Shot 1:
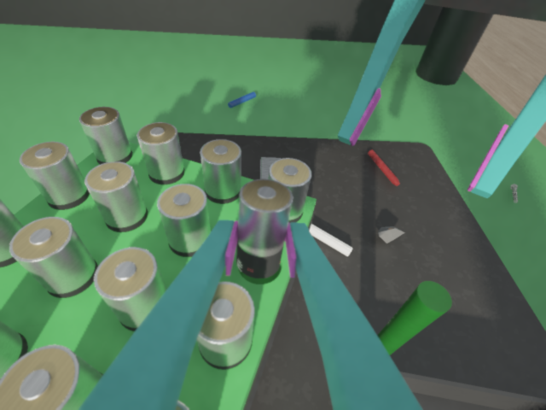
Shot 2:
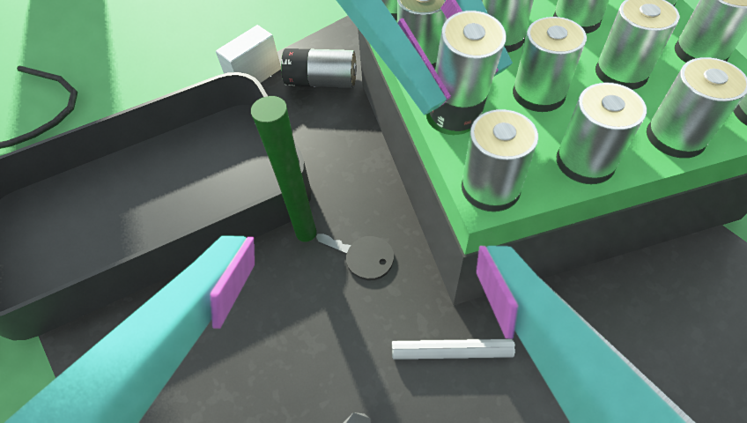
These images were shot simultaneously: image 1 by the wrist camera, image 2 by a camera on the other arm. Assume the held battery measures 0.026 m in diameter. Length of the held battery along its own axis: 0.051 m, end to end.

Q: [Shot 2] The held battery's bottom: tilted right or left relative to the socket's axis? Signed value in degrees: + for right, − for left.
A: -4

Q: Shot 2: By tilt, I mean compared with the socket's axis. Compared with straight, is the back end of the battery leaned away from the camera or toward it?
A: Toward the camera

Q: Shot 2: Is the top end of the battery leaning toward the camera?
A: Yes

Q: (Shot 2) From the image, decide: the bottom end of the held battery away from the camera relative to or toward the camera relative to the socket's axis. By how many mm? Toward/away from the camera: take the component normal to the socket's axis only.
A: Away, 0.5 mm
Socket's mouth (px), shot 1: (259, 264)
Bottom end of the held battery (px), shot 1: (258, 260)
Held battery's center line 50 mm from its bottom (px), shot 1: (266, 194)
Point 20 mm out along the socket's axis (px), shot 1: (261, 244)
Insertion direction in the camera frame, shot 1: [-0.06, 0.67, 0.74]
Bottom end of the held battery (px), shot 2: (455, 109)
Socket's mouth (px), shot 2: (452, 115)
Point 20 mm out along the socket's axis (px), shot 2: (456, 84)
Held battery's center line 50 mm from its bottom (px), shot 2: (473, 33)
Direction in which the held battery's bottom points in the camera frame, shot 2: [-0.01, 0.44, 0.90]
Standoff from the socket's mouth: 3.2 mm
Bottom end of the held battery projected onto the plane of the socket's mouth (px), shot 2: (454, 114)
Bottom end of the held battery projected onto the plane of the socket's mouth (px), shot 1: (258, 263)

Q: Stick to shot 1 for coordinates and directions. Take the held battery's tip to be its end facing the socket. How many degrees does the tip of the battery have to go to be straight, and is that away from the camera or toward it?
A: 8°, away from the camera
